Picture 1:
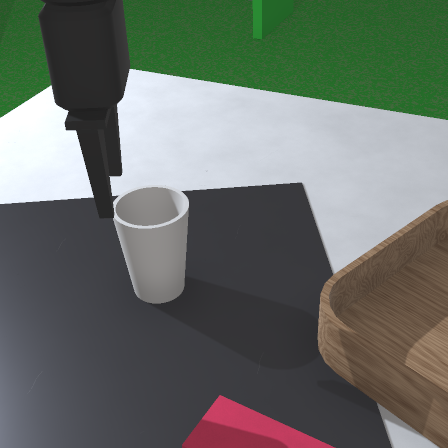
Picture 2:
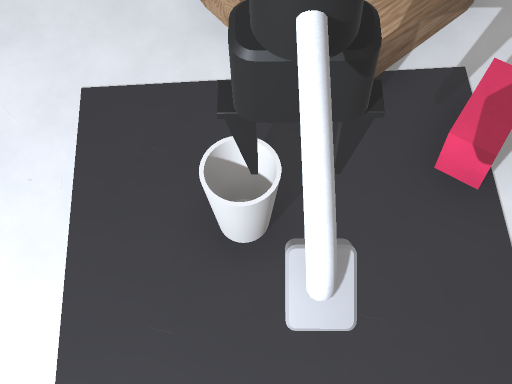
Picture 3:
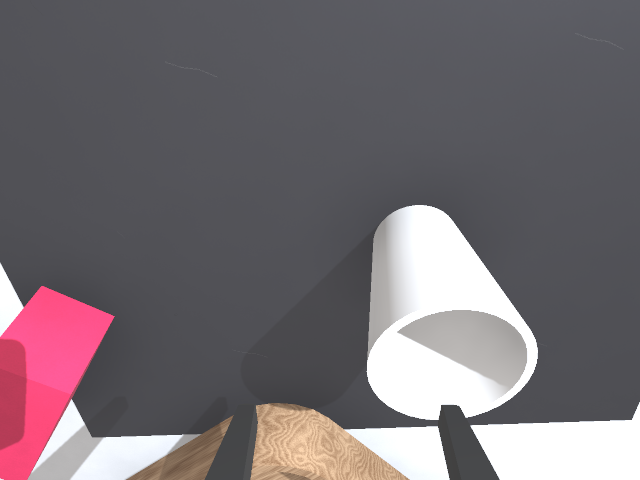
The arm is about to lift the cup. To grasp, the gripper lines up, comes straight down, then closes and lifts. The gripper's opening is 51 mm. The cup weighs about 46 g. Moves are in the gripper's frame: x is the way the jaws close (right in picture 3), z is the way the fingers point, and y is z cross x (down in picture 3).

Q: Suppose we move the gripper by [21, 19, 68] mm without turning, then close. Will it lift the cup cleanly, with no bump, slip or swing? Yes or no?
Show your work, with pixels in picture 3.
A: Open fingertips: [329, 305] and [451, 305]
Their height above the table: 53 mm
Way in: clear.
The fingers overlap it by 31 mm from their tips.
Width at the pads: 5 mm
Once gripped, the pads press on it about 10° from head-on.
Weight: about 46 g
Center of mass: [429, 291], 27 mm horizontally from the middle of where it's gripped
The pads can hold that.
Answer: Yes

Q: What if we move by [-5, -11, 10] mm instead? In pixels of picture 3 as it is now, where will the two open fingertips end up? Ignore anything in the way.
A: [240, 359] and [419, 360]

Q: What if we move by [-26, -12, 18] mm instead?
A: [173, 335] and [344, 335]
